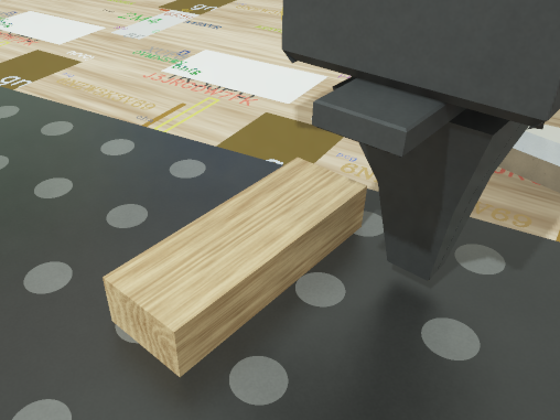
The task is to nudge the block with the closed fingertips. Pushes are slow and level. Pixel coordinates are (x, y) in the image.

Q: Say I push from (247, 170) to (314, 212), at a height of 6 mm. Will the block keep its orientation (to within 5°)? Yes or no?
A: No
